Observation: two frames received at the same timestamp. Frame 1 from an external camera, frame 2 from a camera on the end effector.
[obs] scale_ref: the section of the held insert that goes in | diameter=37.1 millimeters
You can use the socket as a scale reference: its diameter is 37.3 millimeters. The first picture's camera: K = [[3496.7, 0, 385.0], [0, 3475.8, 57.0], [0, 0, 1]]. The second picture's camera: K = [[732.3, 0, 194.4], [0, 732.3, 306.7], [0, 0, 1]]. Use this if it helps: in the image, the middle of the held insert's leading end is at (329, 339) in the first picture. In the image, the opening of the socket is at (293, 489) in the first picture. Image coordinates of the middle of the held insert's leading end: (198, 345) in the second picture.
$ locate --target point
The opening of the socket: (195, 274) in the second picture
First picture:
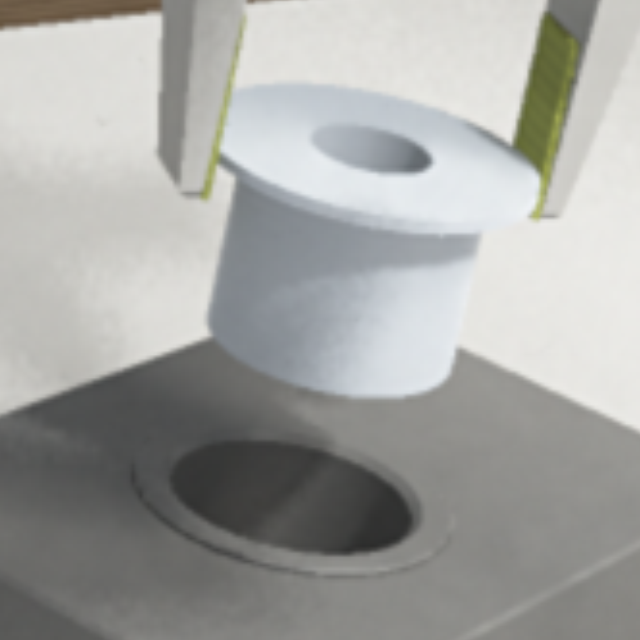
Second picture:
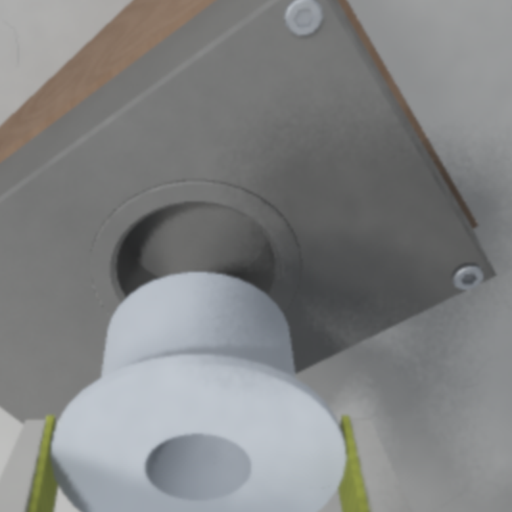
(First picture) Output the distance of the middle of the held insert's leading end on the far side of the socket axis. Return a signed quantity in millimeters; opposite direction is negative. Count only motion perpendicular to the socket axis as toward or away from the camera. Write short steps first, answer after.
The first picture: leading end at (329, 339), socket at (293, 489)
The second picture: leading end at (198, 345), socket at (195, 274)
Let g be the gap along the axis, d the offset away from the first picture's camera, and s the offset to the right in the first picture
s ≈ 0.5 mm
In the first picture it looks 22.7 mm out along the axis: 0.9 g + 0.44 d = 22.7
In the second picture it looks 14.3 mm out along the axis: 0.61 g + 0.73 d - 0.3 s = 14.3
Solving: g = 26.3 mm, d = -2.2 mm
Answer: -2.2
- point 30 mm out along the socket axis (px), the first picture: (331, 311)
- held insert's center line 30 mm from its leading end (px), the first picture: (370, 155)
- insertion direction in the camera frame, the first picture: [-0.20, 0.92, 0.32]
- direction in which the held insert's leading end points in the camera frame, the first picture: [-0.20, 0.92, 0.33]
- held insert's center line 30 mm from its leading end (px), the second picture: (198, 464)
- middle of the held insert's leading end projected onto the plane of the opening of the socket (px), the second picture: (198, 266)
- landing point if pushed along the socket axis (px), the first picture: (294, 497)
